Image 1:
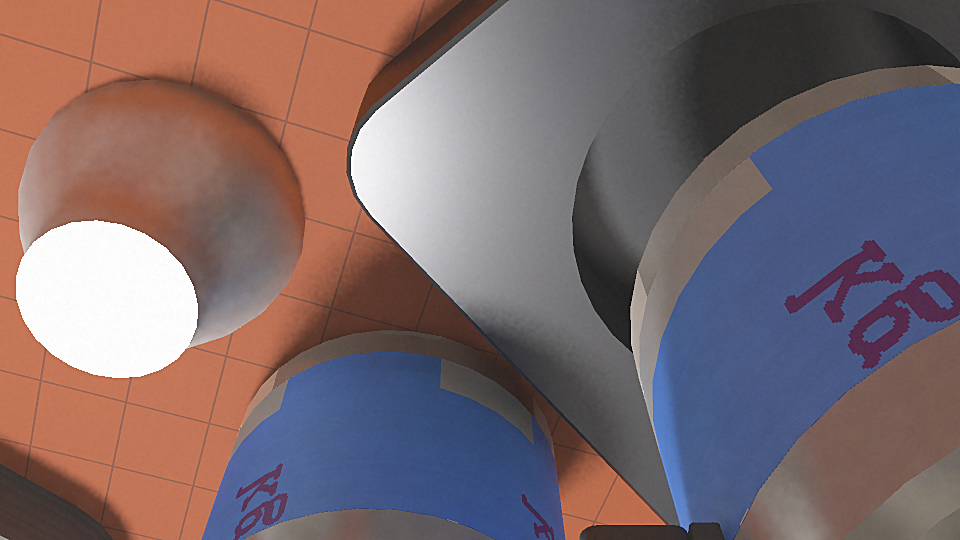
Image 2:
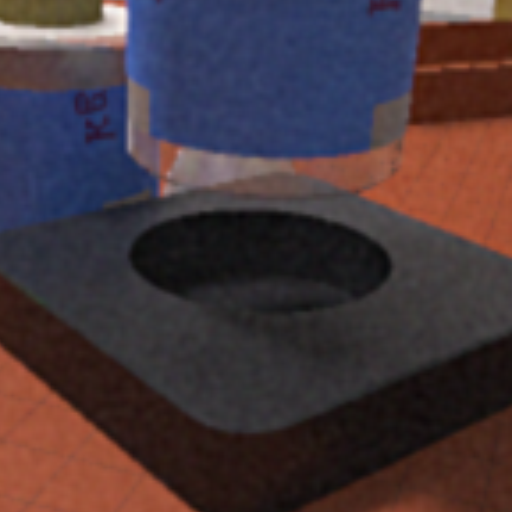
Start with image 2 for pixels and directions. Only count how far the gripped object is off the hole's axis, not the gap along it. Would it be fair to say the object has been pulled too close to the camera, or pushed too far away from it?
pulled
